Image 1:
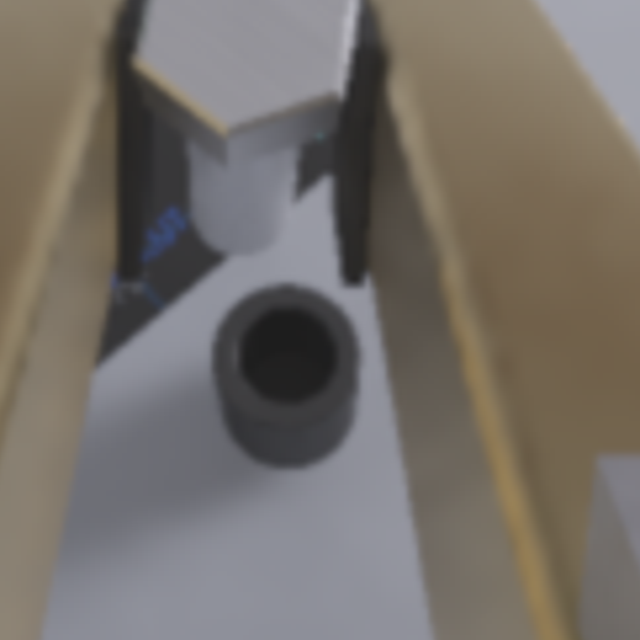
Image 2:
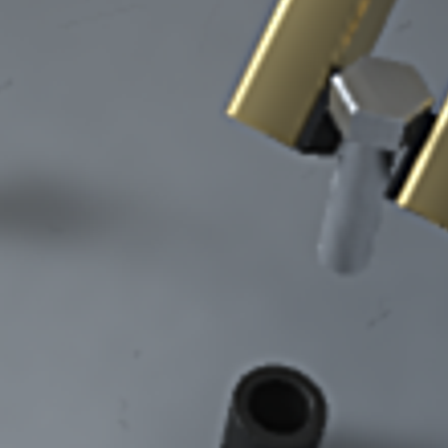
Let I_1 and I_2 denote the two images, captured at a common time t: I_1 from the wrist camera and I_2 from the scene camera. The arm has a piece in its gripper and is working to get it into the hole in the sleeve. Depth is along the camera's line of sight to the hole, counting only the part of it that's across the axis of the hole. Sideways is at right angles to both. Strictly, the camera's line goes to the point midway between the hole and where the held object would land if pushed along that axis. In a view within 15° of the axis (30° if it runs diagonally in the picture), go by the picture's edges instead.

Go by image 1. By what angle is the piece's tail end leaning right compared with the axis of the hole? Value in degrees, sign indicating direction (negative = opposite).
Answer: 3

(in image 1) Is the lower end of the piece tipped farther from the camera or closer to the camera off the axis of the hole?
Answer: farther

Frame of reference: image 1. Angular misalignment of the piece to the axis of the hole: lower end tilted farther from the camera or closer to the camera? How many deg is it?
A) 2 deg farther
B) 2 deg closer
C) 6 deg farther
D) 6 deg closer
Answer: C
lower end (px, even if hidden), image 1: (241, 211)
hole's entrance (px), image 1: (286, 353)
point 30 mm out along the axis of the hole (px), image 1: (281, 264)
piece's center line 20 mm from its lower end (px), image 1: (243, 137)
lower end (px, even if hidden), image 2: (342, 259)
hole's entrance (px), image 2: (280, 405)
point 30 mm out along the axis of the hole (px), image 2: (302, 319)
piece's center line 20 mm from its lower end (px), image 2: (361, 181)
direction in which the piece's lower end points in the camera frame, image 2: [-0.02, 0.77, 0.64]
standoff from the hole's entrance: 49.2 mm
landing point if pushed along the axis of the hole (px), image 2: (301, 406)
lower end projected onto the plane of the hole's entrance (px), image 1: (258, 372)
